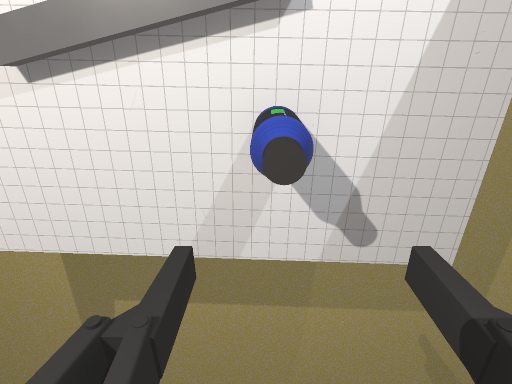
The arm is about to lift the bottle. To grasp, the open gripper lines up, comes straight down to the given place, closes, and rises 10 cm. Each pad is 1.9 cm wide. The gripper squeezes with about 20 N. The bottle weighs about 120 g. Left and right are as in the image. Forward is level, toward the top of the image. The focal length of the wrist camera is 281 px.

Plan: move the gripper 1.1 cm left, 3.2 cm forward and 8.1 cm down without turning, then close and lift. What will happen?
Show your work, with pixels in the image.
Open fingertips: (201, 154) and (347, 153)
Their height above the table: 9.3 cm
Way in: clear.
The fingers overlap it by 2.3 cm from their tips.
Width at the pads: 3.3 cm
Once gripped, the pads press on it about 20° from head-on.
Weight: about 120 g
Center of mass: (279, 141), 0.1 cm horizontally from the middle of where it's gripped
The pads can hold that.
Answer: It's held firmly, and lifts cleanly.
